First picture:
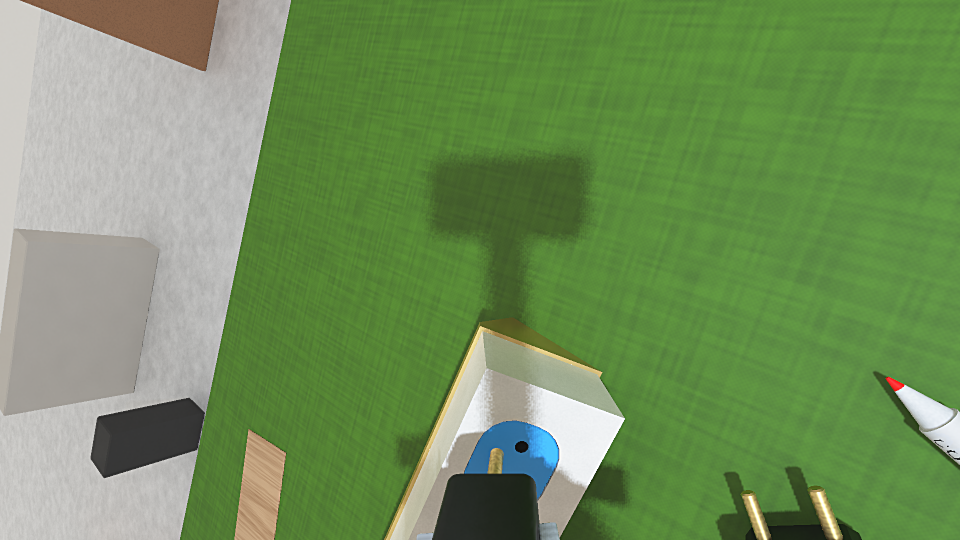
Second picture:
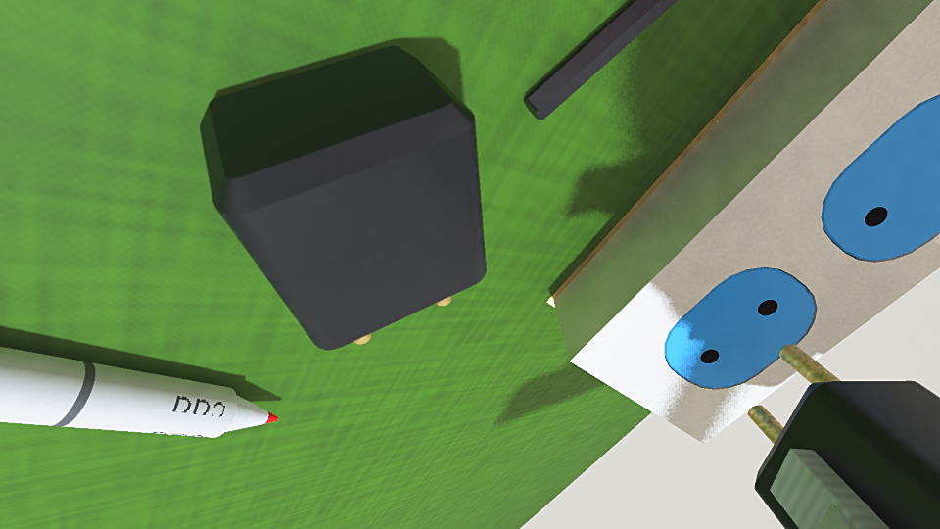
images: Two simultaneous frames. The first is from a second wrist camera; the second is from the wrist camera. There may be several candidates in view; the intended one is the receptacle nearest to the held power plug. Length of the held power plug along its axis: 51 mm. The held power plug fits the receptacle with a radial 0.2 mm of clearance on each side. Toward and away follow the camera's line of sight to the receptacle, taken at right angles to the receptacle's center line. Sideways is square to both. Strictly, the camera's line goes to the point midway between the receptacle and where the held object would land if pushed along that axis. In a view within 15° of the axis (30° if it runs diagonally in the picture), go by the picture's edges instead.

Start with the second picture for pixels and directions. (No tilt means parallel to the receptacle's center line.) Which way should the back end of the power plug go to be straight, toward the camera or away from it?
Toward the camera, by 7°.
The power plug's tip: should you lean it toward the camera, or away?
away
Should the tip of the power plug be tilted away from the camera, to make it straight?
Yes
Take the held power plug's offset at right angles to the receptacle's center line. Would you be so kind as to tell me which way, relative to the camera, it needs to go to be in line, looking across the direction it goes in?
Toward the camera
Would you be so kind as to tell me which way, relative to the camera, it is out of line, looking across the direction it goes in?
Away from the camera
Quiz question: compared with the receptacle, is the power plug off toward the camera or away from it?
Away from it
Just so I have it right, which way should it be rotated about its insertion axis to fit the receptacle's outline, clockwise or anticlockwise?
Clockwise
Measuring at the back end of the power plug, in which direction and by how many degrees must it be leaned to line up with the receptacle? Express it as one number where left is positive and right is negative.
+5°
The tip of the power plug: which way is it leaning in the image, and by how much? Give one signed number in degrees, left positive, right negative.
5°
